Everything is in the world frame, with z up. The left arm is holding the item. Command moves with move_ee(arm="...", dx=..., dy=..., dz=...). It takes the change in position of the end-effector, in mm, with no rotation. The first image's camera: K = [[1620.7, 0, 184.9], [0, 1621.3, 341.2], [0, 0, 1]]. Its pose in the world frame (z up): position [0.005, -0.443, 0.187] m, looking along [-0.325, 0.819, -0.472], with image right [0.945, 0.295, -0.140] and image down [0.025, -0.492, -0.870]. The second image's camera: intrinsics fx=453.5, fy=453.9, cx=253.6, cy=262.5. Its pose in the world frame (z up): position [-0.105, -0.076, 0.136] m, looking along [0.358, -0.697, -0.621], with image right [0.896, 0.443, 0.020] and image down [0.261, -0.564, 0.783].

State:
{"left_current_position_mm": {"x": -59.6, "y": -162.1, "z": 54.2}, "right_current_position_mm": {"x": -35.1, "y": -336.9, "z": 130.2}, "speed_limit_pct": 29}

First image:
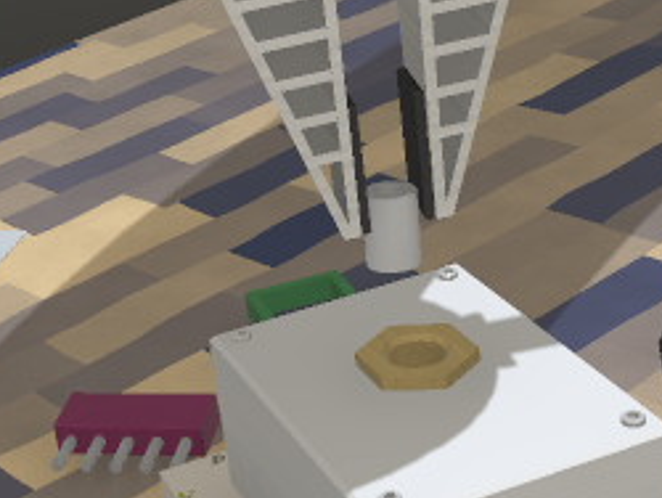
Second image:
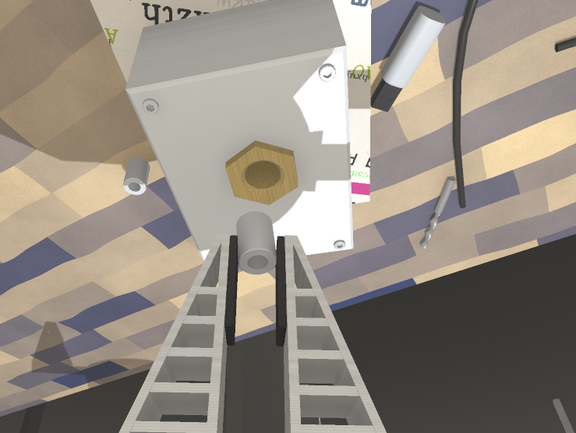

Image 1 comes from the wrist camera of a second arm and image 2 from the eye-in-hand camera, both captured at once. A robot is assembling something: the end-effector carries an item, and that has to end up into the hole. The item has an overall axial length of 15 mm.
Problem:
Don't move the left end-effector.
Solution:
move_ee(arm="left", dx=0.0, dy=0.0, dz=0.0)
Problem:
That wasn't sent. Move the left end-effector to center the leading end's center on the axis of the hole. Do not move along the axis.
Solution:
move_ee(arm="left", dx=2.7, dy=1.6, dz=0.0)
